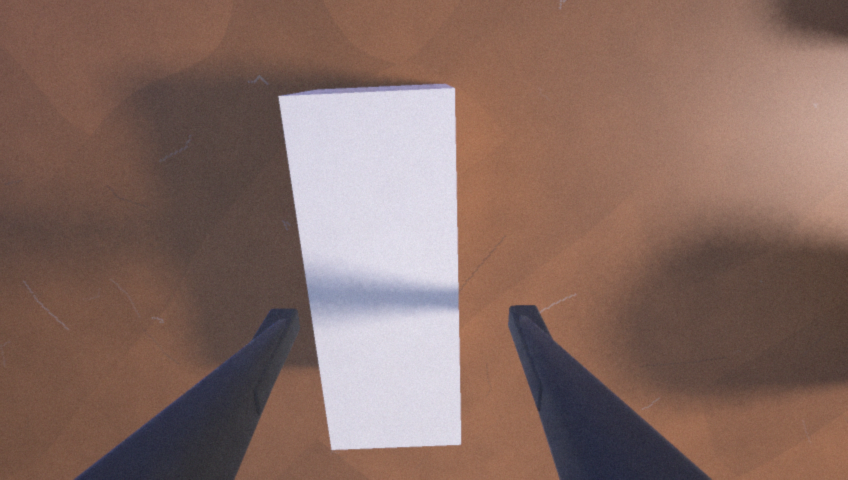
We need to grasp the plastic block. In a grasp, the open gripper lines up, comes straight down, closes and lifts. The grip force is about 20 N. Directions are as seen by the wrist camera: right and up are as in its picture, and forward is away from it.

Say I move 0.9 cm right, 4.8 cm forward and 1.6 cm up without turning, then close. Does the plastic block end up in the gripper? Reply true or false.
false

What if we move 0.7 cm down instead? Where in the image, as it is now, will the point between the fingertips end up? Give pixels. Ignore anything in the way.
[404, 340]

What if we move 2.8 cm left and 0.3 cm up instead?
[312, 306]

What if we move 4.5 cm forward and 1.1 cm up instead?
[408, 271]
